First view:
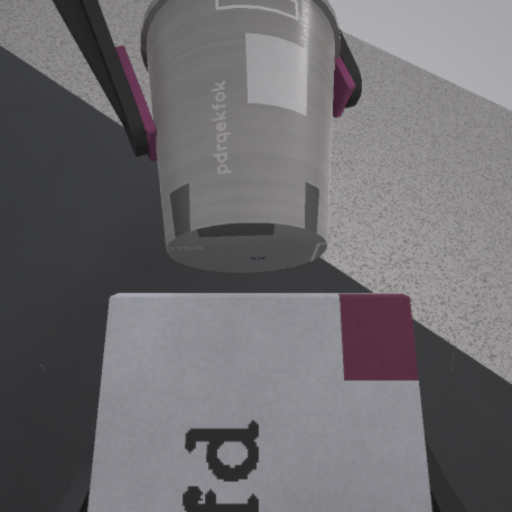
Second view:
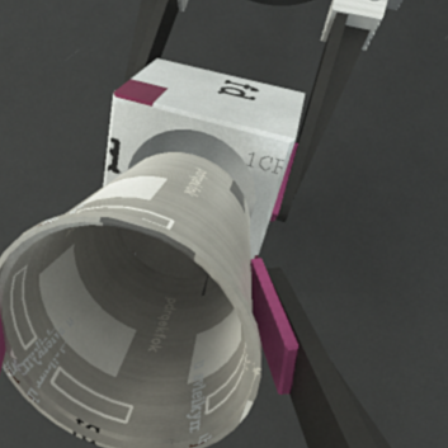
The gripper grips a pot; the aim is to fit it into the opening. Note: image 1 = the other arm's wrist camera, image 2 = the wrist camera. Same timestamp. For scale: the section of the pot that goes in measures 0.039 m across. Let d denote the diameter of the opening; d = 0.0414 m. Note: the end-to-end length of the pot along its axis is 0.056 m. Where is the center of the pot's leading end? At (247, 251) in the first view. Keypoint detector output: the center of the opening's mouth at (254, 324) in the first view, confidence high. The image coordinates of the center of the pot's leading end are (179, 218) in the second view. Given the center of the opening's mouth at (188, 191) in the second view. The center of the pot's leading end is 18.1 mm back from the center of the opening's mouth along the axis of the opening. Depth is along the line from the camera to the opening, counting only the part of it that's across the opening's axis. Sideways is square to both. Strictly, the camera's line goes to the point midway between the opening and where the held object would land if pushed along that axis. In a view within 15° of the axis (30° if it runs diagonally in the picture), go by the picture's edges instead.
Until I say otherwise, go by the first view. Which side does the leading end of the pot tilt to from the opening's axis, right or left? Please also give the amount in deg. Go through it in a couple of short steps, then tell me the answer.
Leading end at (247, 251)
50 mm back along its center line: (241, 72)
If it were straight, that would be at (248, 85)
The difference has a component of 6.9 px left
At about 3.67 px/mm, that's 6.9 / 3.67 = 1.9 mm
Its tail end leans asin(1.9 / 50) = 2° that way, so its leading end points right
So: Right, 2°
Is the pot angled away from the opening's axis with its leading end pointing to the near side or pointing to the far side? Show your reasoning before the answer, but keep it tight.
Leading end at (247, 251)
50 mm back along its center line: (241, 72)
If it were straight, that would be at (248, 85)
The difference has a component of 14.3 px to the near side
At about 2.83 px/mm, that's 14.3 / 2.83 = 5.1 mm
Its tail end leans asin(5.1 / 50) = 6° that way, so its leading end points to the far side
So: Far side
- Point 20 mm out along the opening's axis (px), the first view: (254, 246)
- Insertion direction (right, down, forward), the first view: [0.00, 0.96, -0.29]
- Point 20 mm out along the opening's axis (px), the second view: (170, 224)
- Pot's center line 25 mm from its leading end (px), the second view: (156, 263)
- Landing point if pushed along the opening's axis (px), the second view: (194, 189)
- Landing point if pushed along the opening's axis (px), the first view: (246, 323)
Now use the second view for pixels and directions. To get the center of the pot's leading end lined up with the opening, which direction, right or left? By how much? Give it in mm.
Left, 1.4 mm
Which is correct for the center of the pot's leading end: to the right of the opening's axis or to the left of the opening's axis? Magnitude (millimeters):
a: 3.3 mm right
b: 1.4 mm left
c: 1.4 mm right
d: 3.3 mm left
c
